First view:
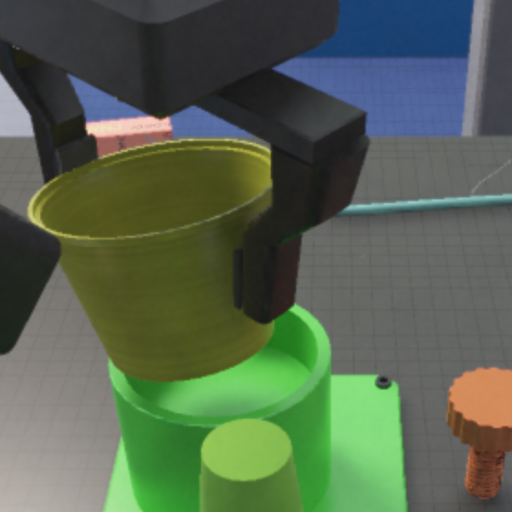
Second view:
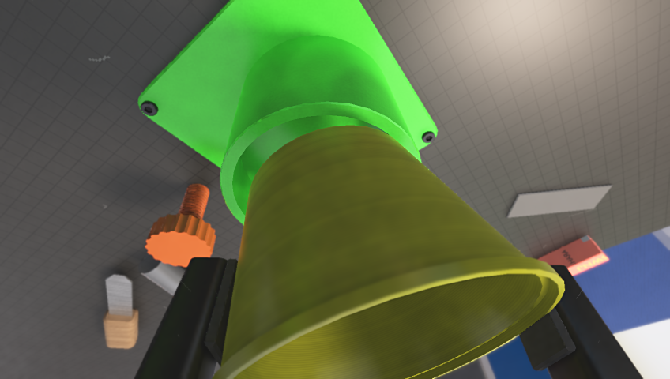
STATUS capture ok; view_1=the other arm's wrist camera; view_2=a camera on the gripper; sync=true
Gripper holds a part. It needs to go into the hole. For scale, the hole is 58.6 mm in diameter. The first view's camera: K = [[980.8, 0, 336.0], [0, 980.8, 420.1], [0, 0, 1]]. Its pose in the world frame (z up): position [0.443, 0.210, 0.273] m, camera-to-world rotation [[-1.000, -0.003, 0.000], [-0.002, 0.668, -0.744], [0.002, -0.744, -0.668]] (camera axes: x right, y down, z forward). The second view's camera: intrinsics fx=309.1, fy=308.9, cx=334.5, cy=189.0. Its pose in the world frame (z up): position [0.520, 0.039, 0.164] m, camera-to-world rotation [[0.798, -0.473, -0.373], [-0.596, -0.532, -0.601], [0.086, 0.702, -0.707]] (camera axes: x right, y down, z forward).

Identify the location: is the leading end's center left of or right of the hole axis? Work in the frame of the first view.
left
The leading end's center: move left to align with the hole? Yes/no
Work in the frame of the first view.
no
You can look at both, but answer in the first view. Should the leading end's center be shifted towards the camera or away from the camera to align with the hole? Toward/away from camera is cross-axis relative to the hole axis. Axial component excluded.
away
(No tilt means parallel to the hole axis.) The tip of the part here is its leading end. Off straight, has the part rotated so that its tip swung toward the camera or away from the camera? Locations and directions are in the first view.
Toward the camera
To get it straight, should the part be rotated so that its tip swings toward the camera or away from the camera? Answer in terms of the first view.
Away from the camera
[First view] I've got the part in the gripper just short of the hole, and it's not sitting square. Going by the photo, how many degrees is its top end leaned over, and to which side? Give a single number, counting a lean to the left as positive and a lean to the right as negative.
6°
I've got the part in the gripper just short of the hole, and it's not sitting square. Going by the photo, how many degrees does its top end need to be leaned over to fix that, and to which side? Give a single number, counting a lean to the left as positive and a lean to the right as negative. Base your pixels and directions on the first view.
-6°
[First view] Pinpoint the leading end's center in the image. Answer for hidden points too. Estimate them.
(192, 336)
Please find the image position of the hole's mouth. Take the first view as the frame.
(220, 351)
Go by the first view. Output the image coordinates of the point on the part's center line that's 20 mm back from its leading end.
(177, 274)
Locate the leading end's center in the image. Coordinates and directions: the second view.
(333, 195)
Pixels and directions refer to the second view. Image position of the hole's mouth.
(323, 192)
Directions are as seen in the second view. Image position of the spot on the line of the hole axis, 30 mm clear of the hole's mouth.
(330, 272)
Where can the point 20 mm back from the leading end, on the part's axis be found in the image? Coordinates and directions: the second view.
(353, 251)
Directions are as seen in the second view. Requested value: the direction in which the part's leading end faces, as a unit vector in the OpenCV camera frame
[-0.26, -0.70, 0.67]
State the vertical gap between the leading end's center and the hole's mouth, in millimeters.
10
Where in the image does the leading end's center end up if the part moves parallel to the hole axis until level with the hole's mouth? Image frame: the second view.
(330, 173)
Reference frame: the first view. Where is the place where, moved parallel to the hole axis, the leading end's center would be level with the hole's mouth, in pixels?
(195, 362)
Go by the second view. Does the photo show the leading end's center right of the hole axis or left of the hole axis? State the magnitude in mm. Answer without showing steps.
3 mm right
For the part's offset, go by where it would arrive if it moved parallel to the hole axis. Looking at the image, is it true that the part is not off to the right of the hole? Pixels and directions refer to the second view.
No
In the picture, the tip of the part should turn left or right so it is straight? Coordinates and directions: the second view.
right
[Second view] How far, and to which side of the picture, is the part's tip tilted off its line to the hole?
10° to the left
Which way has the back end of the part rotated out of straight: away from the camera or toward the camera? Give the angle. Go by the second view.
Away from the camera, 2°
